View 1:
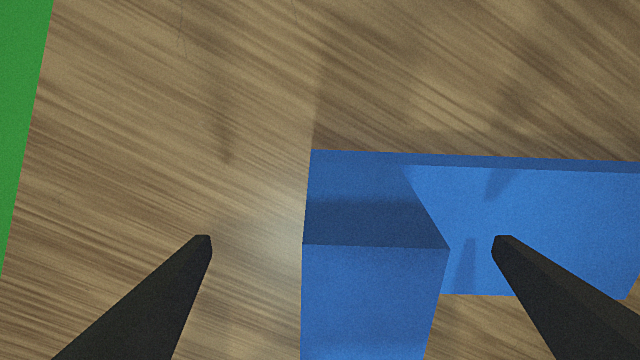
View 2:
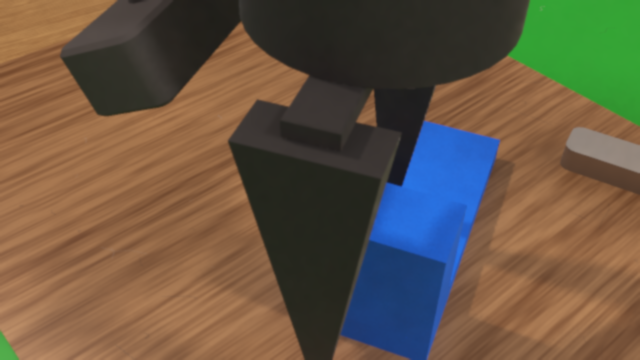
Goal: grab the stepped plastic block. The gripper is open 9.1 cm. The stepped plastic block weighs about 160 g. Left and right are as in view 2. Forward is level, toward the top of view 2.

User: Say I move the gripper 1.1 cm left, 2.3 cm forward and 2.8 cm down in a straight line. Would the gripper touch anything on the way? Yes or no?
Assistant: Yes
